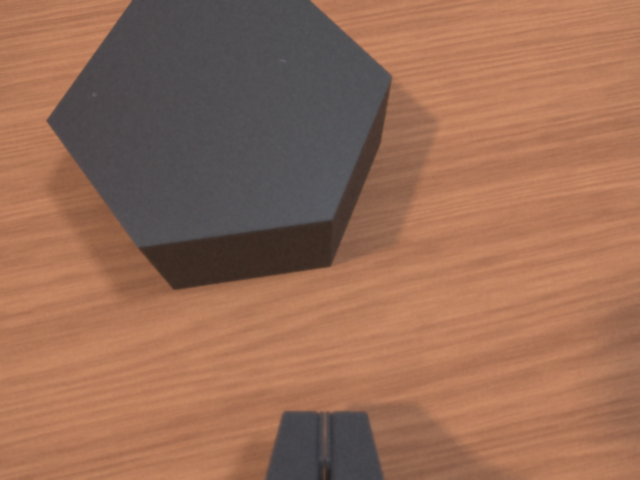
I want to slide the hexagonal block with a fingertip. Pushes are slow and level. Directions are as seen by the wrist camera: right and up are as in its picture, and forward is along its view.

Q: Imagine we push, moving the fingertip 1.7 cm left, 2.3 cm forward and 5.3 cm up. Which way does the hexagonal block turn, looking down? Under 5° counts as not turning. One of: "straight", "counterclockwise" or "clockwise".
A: straight
